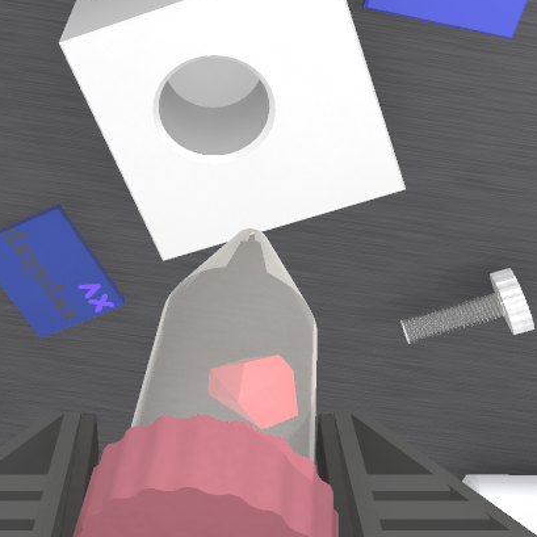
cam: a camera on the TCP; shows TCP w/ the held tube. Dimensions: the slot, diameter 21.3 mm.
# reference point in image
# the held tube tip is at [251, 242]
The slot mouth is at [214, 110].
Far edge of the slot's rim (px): [216, 158]
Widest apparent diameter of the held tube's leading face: 34 px
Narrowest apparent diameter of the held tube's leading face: 27 px
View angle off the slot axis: 29 deg
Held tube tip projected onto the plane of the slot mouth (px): [239, 95]
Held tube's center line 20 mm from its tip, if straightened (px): [259, 351]
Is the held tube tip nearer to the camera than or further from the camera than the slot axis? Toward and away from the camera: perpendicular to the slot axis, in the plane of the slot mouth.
Nearer
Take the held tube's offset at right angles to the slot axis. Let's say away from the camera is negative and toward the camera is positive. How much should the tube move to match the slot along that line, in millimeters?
-3.1 mm
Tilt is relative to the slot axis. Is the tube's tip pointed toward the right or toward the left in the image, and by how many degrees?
Toward the right, 8°
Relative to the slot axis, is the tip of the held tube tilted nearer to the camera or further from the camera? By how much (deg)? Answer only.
1 deg further
